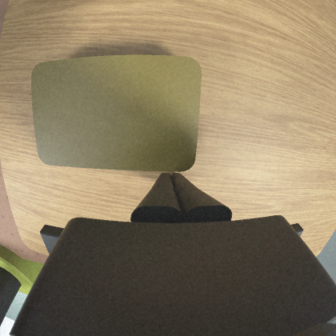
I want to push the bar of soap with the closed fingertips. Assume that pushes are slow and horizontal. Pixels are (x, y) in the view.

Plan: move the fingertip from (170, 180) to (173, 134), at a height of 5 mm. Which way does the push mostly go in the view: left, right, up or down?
up

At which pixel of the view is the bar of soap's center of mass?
(113, 111)

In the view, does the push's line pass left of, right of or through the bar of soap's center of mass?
Right of it

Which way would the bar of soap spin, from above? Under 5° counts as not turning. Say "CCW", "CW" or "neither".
CCW
